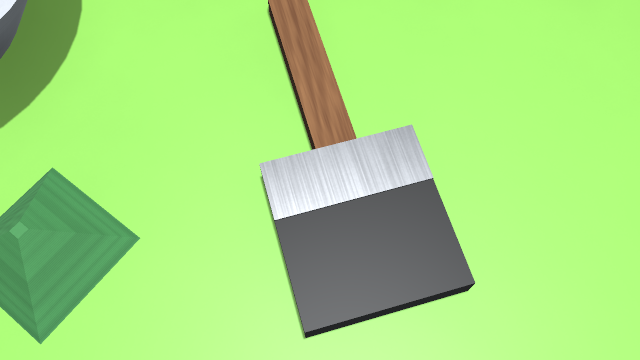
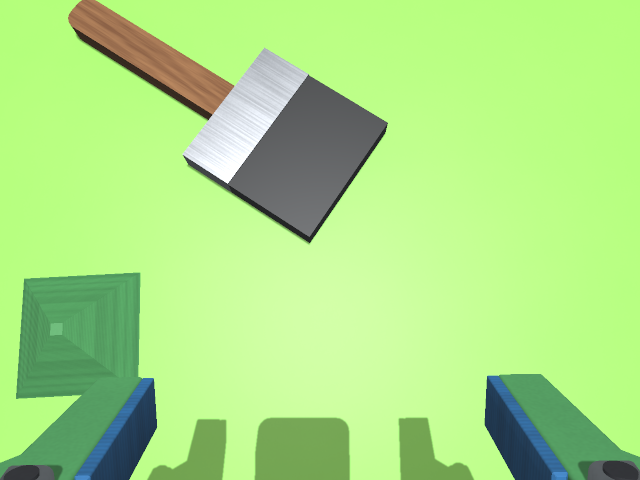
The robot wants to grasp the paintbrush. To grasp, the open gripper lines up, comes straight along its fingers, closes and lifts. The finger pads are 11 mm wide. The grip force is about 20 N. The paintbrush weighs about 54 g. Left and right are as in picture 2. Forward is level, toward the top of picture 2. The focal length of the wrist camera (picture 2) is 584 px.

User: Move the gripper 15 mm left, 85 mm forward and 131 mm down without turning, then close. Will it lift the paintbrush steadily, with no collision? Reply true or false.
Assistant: false

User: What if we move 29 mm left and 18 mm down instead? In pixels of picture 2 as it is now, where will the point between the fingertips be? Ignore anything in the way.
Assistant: (201, 399)

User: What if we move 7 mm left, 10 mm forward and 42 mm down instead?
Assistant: (296, 359)

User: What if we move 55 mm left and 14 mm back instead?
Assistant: (51, 472)

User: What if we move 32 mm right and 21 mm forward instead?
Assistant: (466, 302)

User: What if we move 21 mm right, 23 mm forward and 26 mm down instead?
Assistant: (401, 306)

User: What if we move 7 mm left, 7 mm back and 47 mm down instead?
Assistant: (294, 423)
